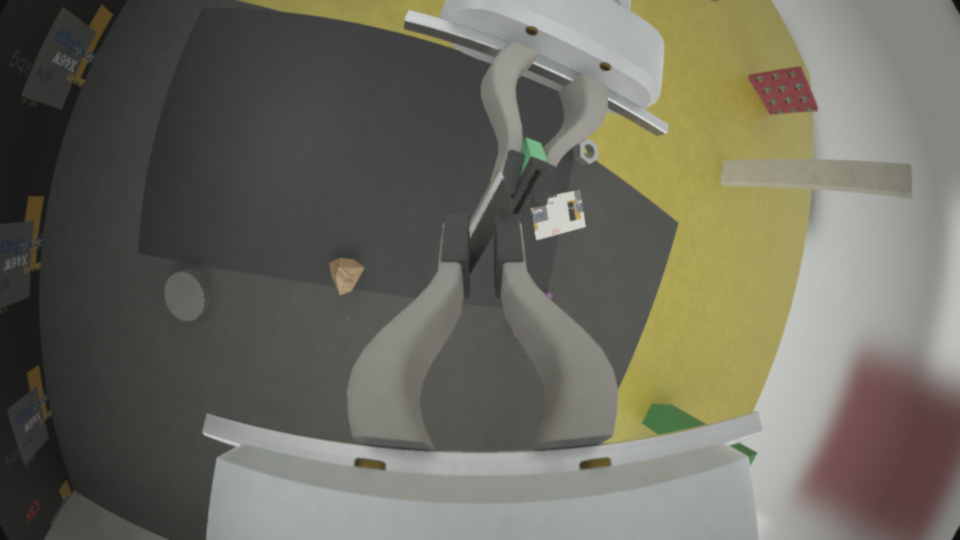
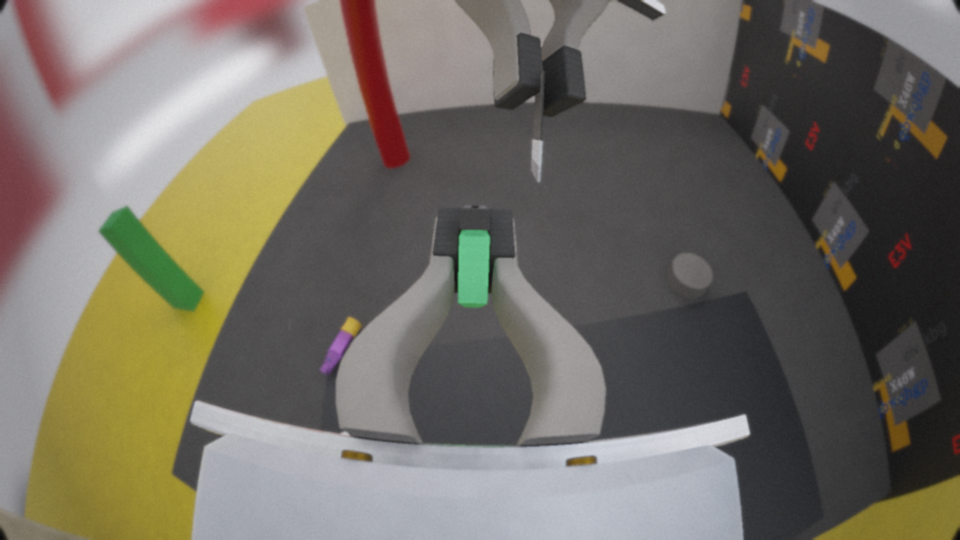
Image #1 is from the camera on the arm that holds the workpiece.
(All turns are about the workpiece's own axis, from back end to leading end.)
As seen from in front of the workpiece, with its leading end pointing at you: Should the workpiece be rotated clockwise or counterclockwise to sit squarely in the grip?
Clockwise
